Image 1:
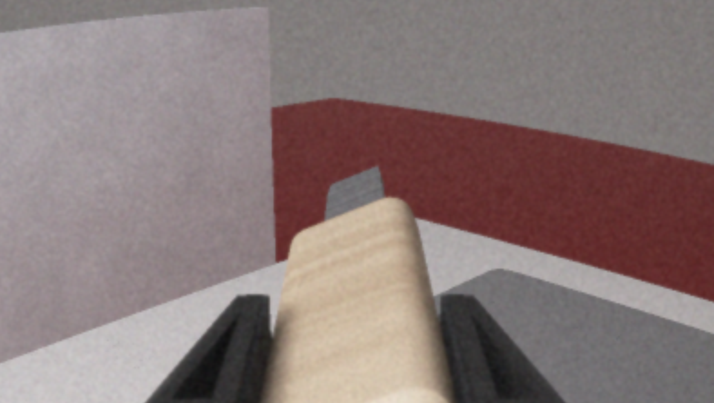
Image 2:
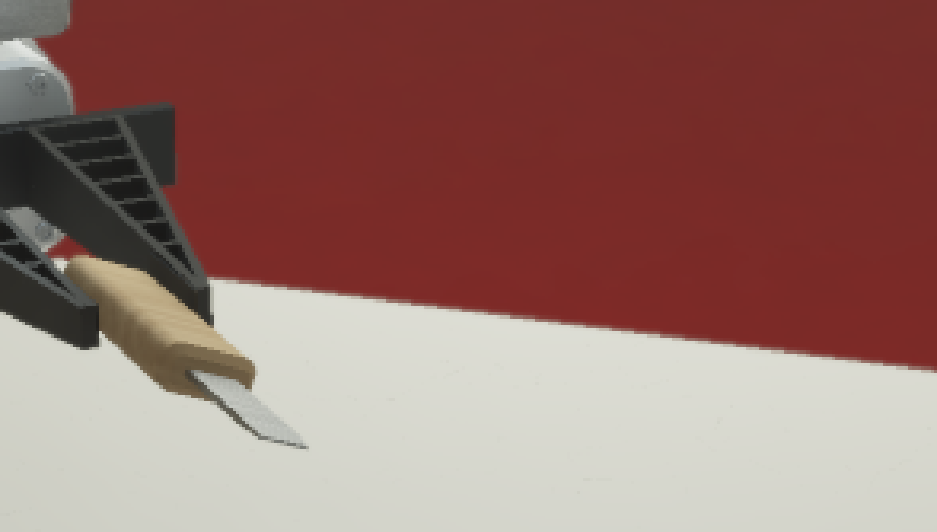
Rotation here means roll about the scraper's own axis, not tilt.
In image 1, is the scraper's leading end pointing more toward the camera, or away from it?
Away
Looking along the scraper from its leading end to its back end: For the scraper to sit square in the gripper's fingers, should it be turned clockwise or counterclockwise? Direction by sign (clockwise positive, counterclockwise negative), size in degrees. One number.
-23
